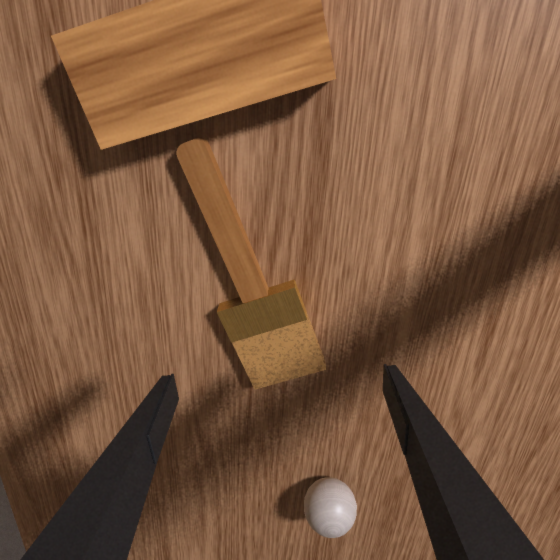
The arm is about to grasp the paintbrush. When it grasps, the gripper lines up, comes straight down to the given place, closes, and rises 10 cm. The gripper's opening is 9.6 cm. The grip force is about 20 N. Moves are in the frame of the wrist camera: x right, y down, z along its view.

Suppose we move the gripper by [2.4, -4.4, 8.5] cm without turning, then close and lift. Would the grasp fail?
Yes

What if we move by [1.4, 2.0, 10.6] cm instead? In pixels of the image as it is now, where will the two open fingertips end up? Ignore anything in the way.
[232, 375] and [364, 369]

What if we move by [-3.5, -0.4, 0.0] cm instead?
[102, 378] and [307, 369]

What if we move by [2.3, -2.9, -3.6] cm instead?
[212, 334] and [469, 321]

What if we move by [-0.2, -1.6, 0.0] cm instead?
[172, 351] and [378, 341]
